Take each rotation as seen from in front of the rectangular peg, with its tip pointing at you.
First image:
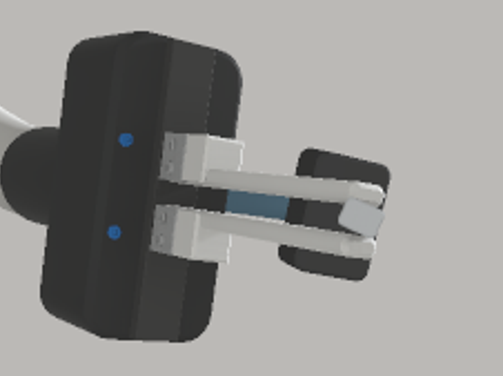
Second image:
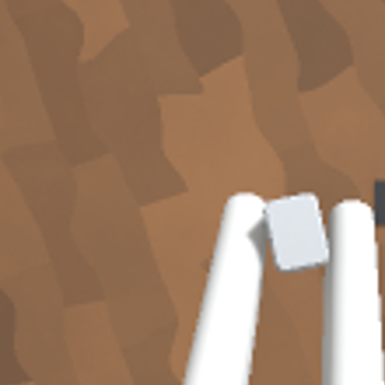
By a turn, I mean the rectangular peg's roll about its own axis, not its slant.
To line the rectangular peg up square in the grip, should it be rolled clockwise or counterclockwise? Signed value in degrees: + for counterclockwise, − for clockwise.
+16
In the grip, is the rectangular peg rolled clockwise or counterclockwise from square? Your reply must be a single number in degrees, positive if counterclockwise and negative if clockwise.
-16
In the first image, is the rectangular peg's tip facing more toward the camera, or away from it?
toward
